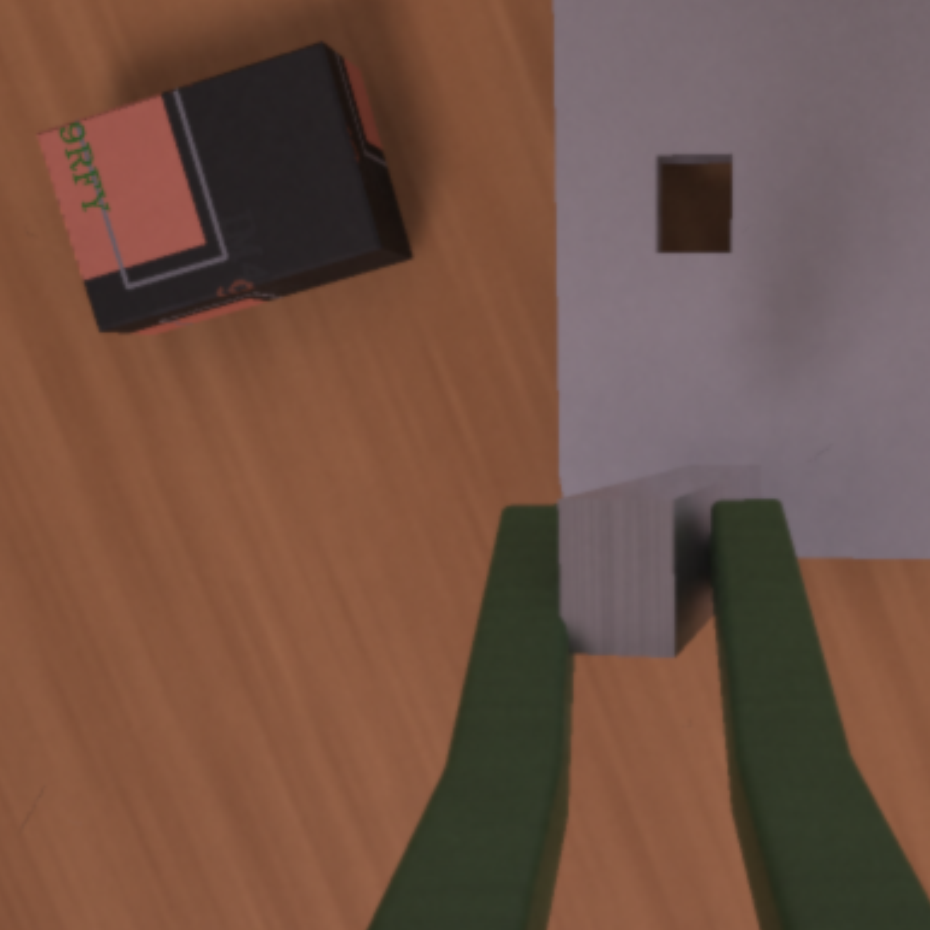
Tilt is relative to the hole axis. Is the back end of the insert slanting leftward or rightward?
It slants leftward.
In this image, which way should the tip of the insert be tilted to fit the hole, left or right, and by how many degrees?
Left, 7.9 degrees
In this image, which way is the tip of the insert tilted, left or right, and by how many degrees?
Right, 7.9 degrees
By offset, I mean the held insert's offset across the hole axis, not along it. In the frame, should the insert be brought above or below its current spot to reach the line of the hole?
Above
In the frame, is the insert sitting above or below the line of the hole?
Below
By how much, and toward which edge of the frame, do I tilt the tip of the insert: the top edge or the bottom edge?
2.3° toward the top edge
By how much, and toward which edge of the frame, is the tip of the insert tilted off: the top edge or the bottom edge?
2.3° toward the bottom edge
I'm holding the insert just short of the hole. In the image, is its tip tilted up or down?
Down
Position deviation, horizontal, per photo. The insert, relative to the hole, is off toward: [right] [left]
Right
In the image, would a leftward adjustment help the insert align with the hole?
Yes
